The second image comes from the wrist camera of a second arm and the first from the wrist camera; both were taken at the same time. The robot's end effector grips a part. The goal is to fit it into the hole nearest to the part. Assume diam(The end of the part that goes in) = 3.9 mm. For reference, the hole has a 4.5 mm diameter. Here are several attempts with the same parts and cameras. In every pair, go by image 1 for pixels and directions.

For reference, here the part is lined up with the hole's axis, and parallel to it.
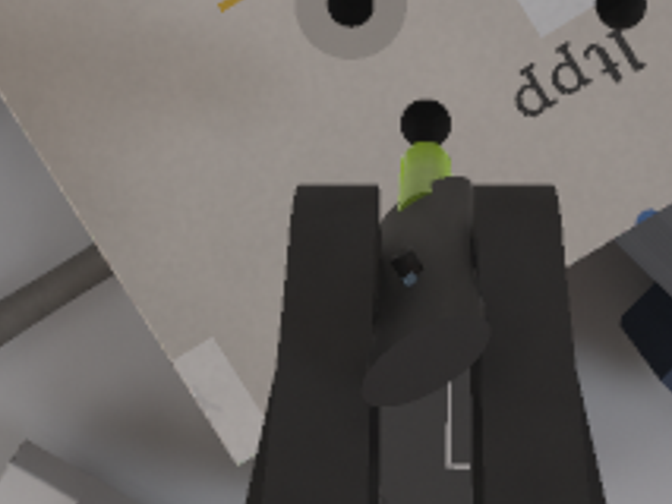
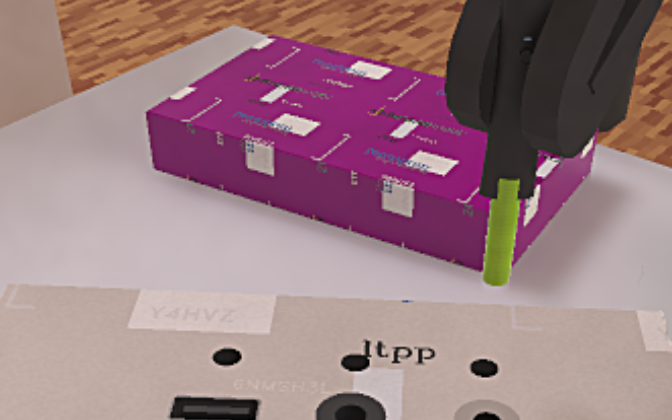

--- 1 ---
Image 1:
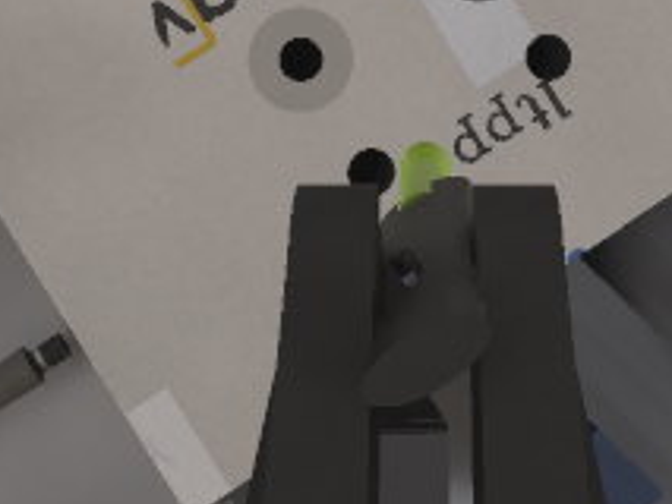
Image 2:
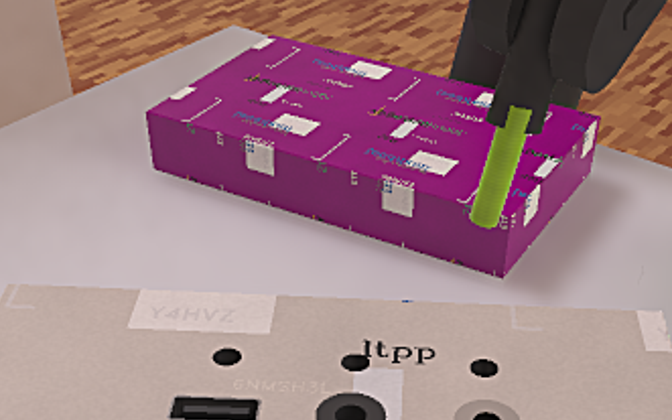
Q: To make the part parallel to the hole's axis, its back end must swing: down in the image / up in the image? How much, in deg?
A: Up, 8°
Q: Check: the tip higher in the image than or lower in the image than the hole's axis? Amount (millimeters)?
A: Higher, 3 mm
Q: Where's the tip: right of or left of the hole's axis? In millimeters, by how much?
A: Right, 2 mm
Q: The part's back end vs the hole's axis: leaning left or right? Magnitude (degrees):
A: Left, 8°
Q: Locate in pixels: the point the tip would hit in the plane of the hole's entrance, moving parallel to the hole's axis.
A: (388, 142)

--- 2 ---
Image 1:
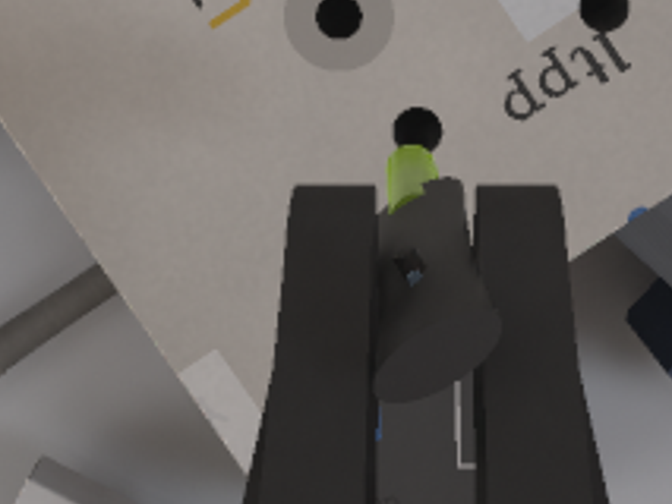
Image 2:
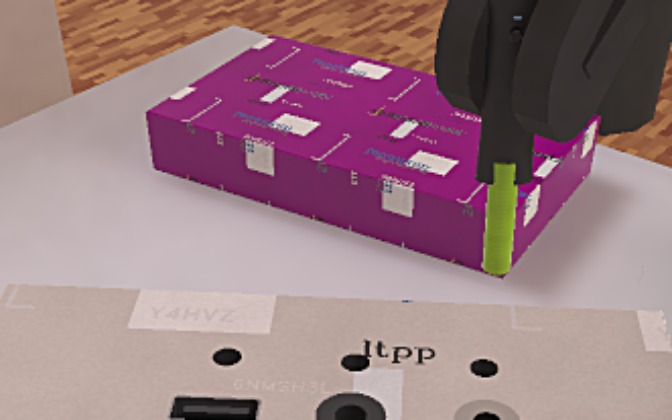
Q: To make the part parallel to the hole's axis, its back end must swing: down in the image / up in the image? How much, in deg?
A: Down, 1°
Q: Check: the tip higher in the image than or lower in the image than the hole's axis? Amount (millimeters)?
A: Higher, 1 mm
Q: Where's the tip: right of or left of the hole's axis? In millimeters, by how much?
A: 0 mm
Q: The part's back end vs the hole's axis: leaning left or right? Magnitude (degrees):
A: Right, 2°
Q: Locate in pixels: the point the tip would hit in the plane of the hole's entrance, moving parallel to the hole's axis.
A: (412, 121)

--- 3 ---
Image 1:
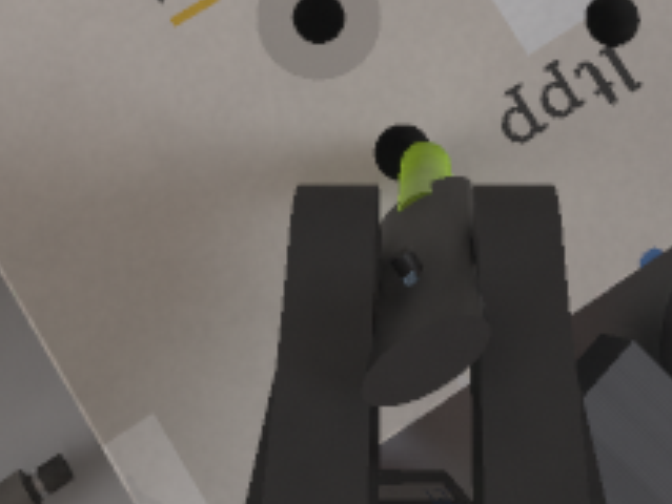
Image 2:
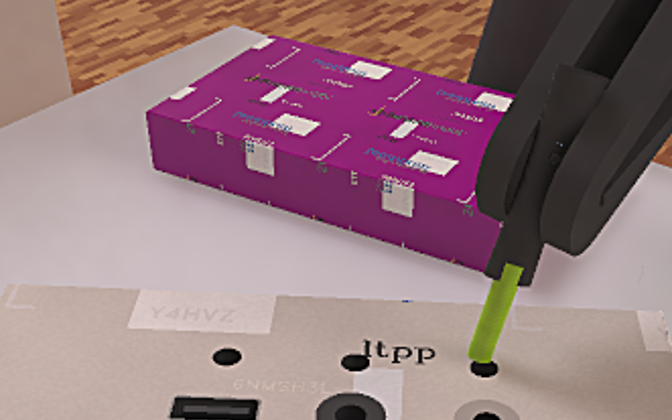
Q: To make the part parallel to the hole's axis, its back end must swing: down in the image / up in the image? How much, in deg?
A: Up, 16°
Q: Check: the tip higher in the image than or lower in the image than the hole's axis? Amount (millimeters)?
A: Lower, 1 mm
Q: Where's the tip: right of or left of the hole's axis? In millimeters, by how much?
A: Right, 2 mm
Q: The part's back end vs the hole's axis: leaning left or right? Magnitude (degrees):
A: Left, 6°
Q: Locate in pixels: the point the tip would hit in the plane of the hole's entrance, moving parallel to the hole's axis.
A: (424, 166)

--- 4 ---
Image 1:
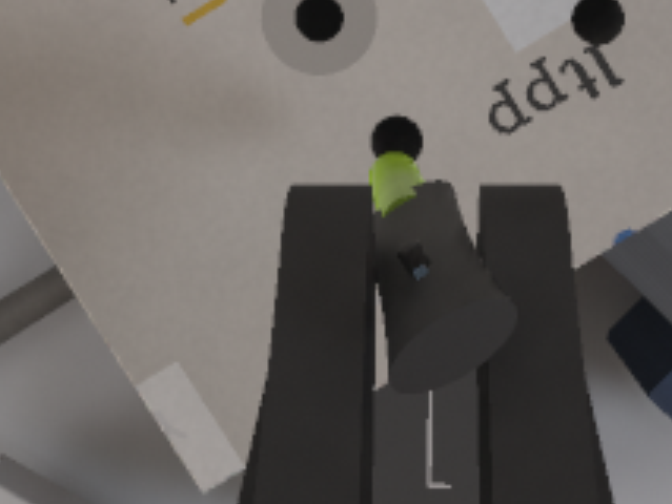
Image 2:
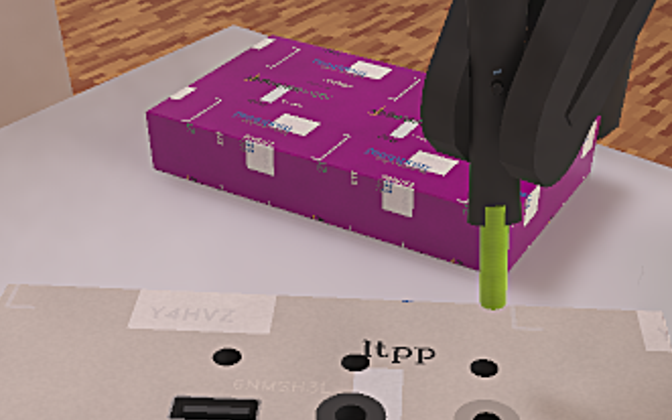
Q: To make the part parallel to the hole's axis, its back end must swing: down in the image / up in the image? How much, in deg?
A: Down, 2°
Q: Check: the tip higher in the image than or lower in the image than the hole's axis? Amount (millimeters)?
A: 0 mm
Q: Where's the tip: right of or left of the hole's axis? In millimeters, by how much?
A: 0 mm
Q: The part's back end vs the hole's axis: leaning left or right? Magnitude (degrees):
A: Right, 5°
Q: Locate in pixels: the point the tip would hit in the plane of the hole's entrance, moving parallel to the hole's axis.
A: (396, 143)

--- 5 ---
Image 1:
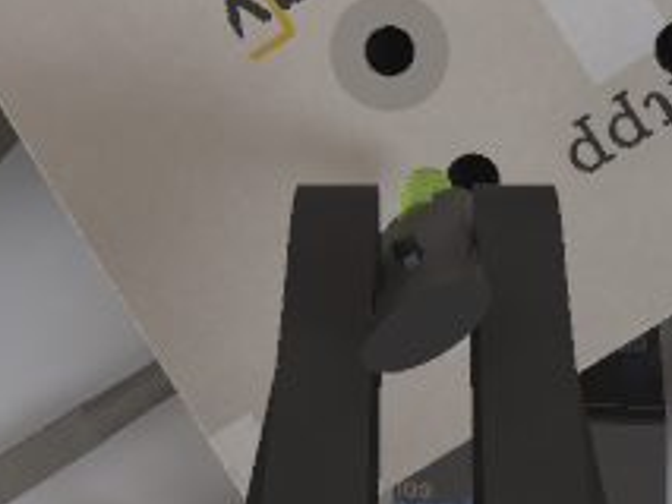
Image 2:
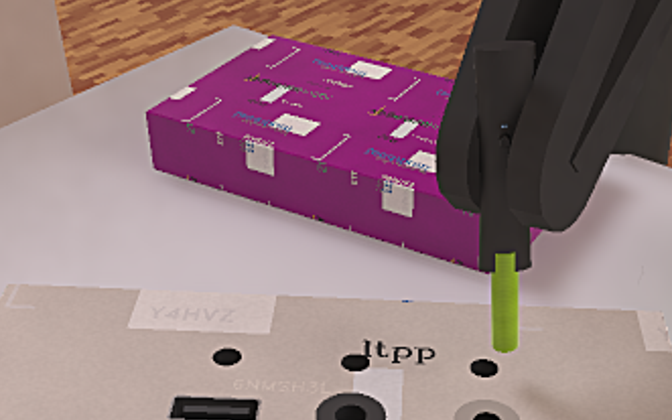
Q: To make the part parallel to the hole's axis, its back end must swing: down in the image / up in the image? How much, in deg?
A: Down, 2°
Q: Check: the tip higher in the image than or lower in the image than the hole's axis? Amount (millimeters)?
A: 0 mm
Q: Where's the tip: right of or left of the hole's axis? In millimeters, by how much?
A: Left, 3 mm
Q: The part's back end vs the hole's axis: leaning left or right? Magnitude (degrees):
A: Right, 7°
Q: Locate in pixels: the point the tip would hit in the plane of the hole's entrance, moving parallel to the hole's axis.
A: (435, 178)
